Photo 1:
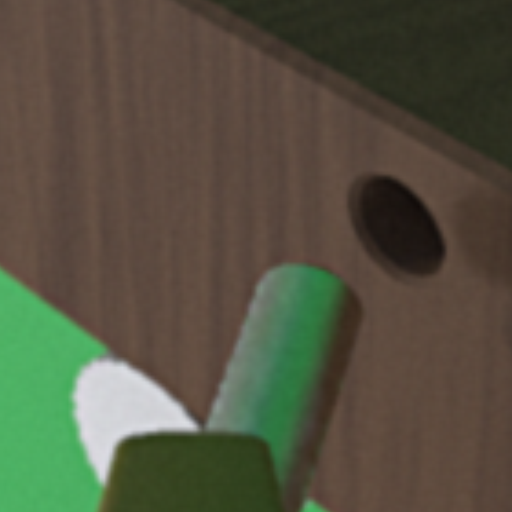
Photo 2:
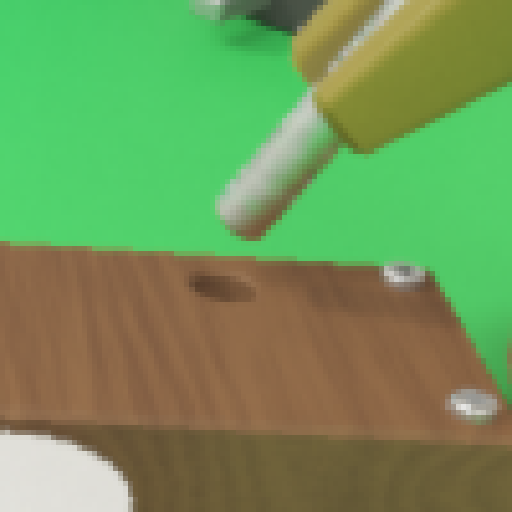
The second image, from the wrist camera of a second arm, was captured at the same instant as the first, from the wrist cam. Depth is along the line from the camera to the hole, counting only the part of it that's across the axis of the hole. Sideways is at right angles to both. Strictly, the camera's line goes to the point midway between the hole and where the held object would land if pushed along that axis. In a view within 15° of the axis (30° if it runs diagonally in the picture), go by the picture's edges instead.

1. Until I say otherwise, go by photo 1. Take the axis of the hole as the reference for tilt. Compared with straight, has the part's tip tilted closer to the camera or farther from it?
Farther from the camera.

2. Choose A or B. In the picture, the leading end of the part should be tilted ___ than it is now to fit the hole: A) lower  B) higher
A

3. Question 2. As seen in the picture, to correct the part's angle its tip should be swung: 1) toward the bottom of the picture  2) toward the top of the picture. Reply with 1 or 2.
1
